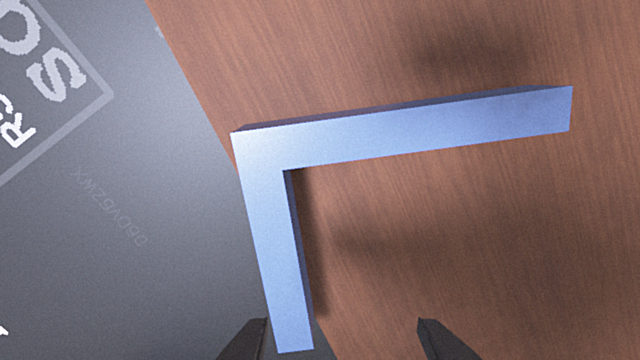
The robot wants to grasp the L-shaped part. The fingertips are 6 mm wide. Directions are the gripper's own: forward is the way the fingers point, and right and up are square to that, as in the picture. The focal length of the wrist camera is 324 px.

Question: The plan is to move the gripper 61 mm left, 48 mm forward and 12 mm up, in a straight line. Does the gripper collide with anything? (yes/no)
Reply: yes

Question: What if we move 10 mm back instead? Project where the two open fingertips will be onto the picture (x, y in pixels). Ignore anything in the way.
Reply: (263, 348) and (427, 348)

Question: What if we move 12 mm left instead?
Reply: (230, 324) and (380, 324)

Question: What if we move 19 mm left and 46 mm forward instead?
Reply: (240, 250) and (345, 251)
